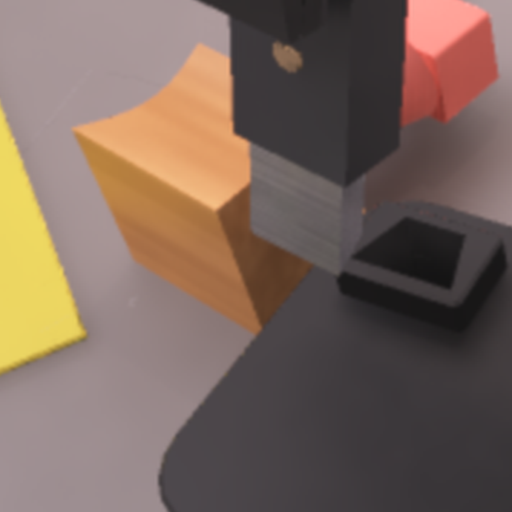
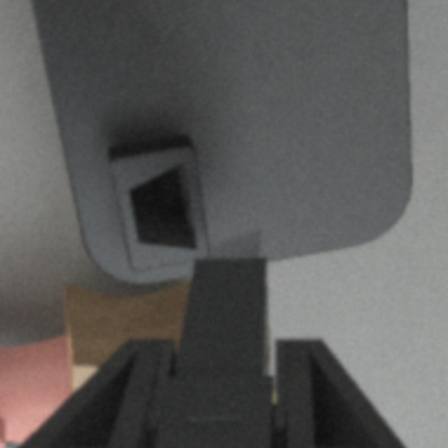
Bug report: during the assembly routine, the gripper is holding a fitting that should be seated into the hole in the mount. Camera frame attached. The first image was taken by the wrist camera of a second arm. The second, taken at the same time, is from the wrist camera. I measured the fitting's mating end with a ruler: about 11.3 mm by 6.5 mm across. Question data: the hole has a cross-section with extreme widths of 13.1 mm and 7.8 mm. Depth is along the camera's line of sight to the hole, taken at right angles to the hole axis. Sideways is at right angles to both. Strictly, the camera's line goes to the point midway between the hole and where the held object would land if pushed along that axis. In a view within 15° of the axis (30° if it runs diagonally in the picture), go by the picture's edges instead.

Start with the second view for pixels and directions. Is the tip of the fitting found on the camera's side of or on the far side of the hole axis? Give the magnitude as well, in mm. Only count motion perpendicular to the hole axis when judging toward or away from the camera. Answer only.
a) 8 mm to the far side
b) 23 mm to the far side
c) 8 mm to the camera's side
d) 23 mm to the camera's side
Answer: a

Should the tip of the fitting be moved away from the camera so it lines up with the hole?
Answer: No

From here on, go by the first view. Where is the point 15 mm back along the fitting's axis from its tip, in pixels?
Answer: [317, 125]

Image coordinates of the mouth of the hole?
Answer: [418, 249]

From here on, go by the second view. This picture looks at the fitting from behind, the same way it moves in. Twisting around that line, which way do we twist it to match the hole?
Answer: Counterclockwise.

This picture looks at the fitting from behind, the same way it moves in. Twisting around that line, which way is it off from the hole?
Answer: Clockwise.

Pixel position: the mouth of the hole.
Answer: [162, 212]

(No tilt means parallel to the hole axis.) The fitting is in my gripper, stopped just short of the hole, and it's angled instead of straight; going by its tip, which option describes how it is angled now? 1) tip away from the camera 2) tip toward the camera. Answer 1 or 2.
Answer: 1

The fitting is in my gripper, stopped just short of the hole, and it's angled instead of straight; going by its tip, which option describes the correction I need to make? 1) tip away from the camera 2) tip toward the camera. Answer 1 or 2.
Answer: 2

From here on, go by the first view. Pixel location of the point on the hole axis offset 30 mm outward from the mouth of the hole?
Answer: [370, 44]

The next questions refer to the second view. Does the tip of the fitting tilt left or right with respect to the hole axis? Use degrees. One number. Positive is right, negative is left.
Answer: 10

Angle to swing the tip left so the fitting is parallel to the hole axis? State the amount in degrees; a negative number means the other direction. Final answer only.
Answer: 10

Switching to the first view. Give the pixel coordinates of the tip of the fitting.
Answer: [315, 239]

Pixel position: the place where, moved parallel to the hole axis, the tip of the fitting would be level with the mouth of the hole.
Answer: [329, 284]

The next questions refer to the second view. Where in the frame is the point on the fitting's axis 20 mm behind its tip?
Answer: [231, 335]

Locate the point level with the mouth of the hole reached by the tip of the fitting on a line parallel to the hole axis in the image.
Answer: [227, 243]

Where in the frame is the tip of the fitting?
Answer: [237, 269]

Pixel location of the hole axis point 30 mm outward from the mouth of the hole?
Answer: [195, 327]

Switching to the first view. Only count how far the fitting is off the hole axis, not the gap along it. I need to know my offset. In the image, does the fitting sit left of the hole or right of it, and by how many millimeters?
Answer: Left of it, 10 mm

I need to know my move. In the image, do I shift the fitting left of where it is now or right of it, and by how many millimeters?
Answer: Right of it, 10 mm

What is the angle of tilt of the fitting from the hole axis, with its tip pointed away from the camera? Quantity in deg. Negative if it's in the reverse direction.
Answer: -4
